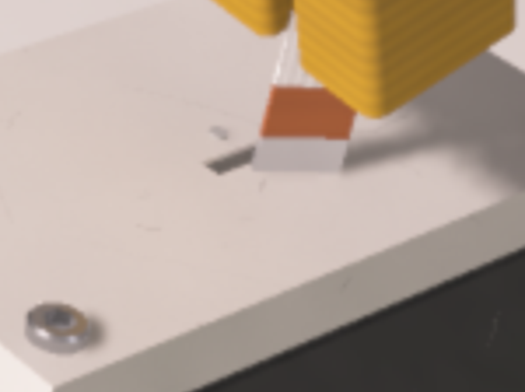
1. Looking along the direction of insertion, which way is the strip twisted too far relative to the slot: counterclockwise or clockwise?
clockwise

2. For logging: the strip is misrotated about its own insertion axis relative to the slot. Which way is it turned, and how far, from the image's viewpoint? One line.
clockwise 29 degrees

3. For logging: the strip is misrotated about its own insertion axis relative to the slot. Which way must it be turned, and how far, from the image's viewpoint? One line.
counterclockwise 29 degrees

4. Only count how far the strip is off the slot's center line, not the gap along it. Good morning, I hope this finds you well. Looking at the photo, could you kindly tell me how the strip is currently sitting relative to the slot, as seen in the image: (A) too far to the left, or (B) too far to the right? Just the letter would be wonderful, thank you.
B

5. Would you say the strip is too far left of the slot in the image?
No
